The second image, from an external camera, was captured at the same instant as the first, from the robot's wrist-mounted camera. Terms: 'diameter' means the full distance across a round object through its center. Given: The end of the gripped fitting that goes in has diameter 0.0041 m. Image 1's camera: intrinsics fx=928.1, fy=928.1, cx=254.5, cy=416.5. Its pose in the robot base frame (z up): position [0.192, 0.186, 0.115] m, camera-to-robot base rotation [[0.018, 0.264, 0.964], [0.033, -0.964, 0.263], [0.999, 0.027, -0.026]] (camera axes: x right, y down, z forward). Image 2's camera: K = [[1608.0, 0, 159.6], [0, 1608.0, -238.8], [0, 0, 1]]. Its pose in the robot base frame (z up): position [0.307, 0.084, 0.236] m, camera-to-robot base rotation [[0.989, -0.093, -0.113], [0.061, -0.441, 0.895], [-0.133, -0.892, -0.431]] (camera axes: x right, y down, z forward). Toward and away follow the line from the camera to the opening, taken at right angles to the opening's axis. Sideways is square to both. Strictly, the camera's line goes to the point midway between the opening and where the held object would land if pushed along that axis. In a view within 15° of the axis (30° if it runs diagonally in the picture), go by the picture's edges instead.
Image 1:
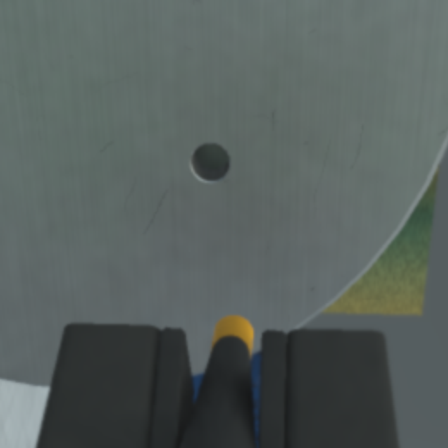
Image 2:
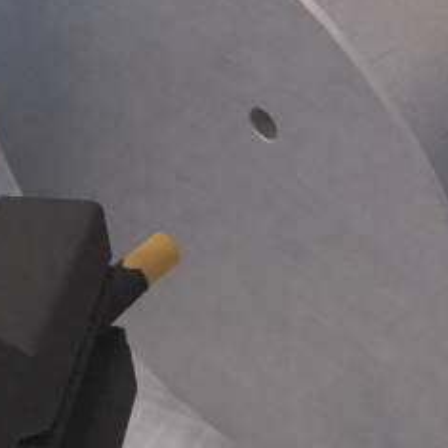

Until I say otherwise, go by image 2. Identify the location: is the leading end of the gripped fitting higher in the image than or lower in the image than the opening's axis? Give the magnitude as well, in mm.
Lower, 4.4 mm

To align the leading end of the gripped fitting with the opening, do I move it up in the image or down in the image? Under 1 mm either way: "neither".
Up
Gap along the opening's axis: 25.6 mm
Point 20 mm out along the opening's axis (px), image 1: [195, 222]

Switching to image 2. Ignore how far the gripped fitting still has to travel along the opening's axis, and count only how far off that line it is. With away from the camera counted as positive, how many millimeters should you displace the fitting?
9.7 mm

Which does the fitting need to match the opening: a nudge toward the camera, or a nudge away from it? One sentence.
It needs a nudge away from the camera.
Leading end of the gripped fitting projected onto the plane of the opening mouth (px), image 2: [318, 127]
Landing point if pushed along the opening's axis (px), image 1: [244, 239]
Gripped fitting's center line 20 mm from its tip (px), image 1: [220, 436]
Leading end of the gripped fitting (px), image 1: [233, 332]
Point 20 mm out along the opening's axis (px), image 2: [149, 212]
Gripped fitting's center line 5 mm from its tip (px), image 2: [135, 274]
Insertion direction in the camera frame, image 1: [0.04, -0.54, 0.84]
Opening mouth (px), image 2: [262, 124]
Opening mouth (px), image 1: [210, 163]
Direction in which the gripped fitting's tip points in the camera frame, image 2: [0.72, -0.39, 0.58]
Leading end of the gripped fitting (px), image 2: [168, 248]
